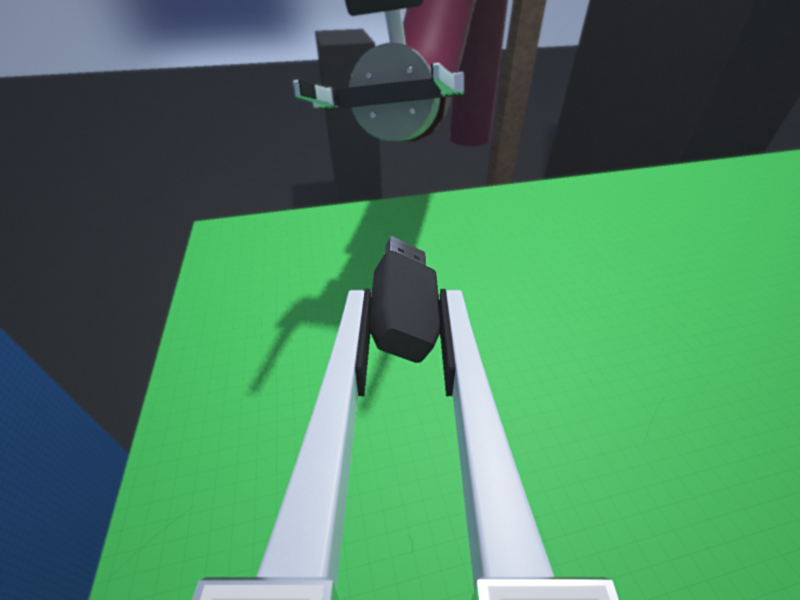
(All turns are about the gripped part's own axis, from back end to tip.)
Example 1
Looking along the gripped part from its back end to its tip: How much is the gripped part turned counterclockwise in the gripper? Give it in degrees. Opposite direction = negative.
-28
